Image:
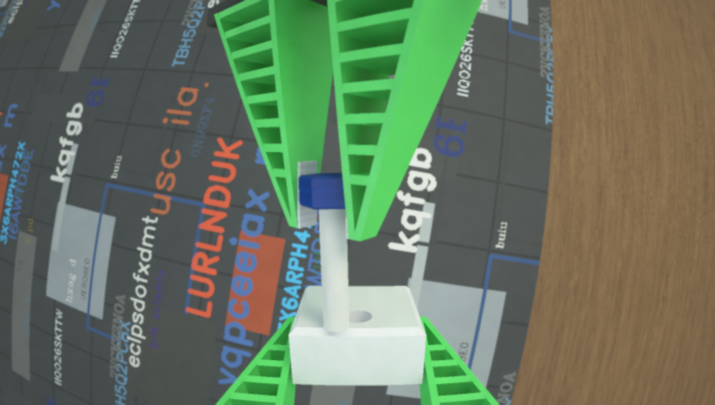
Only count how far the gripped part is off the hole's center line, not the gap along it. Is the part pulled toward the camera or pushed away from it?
pulled
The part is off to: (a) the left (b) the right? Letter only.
a
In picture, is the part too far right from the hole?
No
